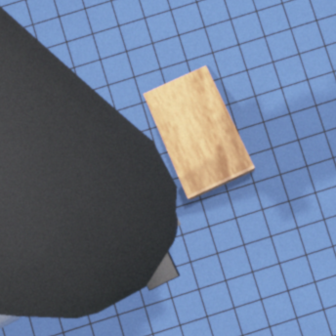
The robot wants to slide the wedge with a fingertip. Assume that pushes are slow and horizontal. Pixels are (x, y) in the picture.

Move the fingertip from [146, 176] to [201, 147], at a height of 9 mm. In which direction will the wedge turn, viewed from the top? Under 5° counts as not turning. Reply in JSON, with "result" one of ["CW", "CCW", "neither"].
{"result": "neither"}
